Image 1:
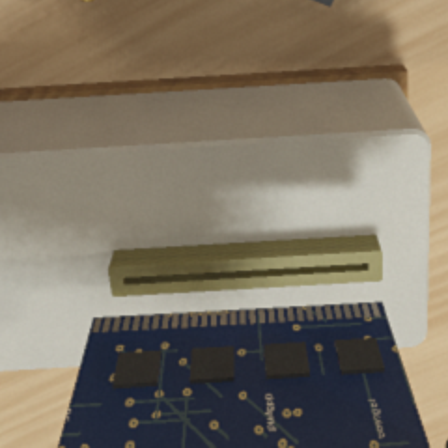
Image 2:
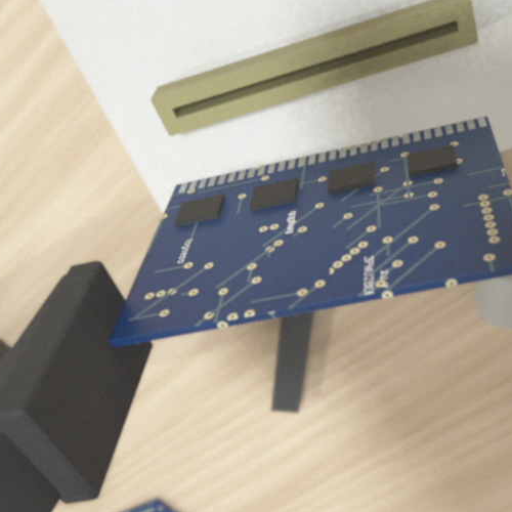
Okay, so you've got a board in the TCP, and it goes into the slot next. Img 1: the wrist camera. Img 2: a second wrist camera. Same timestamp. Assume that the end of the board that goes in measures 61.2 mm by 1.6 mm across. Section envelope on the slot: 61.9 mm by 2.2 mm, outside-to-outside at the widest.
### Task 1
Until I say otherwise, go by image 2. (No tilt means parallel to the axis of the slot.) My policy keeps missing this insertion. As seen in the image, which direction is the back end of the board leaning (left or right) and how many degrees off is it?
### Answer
Left, 2.4 degrees
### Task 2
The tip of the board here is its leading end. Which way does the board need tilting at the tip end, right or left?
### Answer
Left
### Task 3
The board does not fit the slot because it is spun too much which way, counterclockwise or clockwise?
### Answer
clockwise
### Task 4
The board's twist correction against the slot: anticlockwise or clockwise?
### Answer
The twist correction is anticlockwise.
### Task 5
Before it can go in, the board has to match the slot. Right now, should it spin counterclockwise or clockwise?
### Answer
counterclockwise
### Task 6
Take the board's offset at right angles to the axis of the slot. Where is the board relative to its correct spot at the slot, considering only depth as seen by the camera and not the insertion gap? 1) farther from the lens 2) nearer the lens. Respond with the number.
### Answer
1
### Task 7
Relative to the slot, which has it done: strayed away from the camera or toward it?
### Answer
away
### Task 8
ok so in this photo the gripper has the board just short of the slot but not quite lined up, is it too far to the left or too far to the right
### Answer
too far to the right
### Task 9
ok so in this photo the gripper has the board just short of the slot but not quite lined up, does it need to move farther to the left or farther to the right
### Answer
farther to the left
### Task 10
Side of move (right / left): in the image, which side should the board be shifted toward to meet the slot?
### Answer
Left
